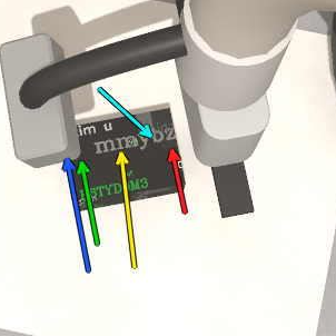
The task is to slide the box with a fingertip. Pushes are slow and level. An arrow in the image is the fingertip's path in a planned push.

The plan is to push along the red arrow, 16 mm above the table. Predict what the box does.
It slides, and turns counterclockwise by about 35° (seen from above).
